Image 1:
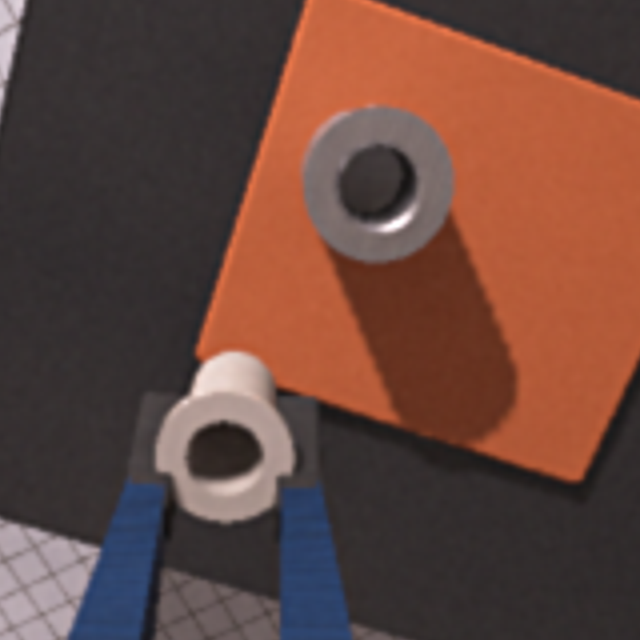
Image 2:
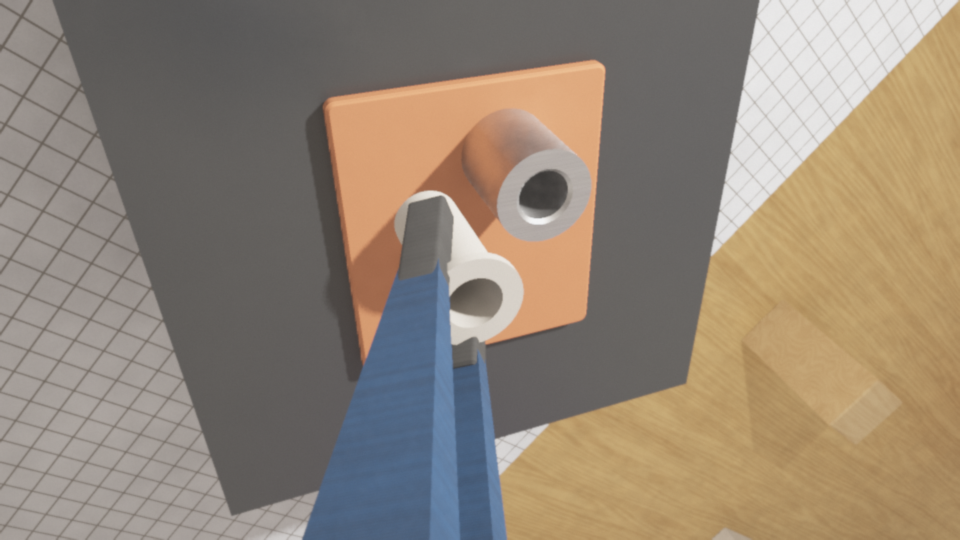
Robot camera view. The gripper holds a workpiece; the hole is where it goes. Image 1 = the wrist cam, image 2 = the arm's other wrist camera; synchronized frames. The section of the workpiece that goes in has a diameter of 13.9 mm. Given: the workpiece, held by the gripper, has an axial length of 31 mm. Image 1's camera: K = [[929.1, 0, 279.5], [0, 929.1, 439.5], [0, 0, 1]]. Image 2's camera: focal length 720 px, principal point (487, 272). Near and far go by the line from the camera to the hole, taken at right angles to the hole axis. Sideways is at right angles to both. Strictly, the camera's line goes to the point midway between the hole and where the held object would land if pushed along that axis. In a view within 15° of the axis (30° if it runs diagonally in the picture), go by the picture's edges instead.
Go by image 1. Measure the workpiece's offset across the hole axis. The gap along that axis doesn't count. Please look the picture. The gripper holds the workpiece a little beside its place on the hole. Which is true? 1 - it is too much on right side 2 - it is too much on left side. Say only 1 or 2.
2
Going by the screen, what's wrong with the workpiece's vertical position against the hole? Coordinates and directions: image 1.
It's low
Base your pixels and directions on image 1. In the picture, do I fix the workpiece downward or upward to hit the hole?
Fix it upward in the picture.
